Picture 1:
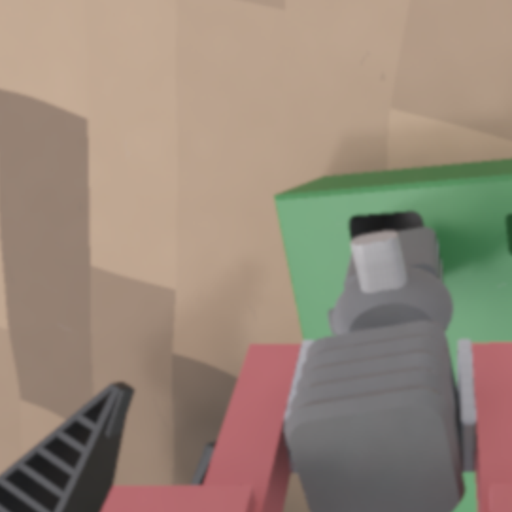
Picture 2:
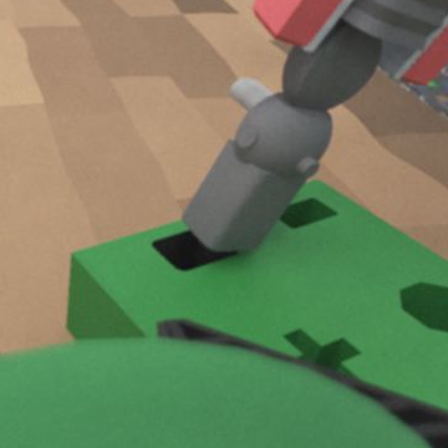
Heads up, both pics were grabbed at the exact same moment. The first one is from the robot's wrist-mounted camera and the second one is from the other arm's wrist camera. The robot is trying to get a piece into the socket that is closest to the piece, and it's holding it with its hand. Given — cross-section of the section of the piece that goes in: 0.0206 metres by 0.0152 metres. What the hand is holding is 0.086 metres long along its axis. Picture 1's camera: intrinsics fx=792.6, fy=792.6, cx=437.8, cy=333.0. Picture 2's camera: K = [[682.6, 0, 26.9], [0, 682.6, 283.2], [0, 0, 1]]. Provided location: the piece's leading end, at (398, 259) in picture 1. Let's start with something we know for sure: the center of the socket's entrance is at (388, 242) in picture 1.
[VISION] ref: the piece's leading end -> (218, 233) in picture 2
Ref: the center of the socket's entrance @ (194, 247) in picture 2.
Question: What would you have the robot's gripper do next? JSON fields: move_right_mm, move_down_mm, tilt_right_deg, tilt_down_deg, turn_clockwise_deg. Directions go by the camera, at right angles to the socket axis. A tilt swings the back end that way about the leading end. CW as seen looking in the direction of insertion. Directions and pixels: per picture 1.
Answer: {"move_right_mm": -5.1, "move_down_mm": -2.5, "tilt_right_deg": -19, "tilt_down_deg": -5, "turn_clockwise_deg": 1}
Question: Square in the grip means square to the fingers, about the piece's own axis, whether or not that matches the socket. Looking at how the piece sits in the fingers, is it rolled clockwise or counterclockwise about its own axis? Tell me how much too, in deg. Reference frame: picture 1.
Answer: 10° counterclockwise
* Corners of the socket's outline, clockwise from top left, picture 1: (346, 215), (421, 209), (430, 269), (356, 273)
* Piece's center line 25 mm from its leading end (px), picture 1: (394, 301)
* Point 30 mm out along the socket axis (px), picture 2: (214, 151)
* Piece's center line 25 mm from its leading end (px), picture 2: (269, 157)
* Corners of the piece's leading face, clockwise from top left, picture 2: (178, 217), (226, 217), (258, 250), (210, 251)
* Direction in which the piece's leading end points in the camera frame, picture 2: [-0.36, 0.73, 0.58]
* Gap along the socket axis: 5.4 mm
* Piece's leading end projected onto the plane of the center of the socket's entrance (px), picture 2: (214, 249)
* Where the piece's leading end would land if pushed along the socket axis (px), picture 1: (406, 253)
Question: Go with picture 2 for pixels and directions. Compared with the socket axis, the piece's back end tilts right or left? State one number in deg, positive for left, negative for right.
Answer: -19
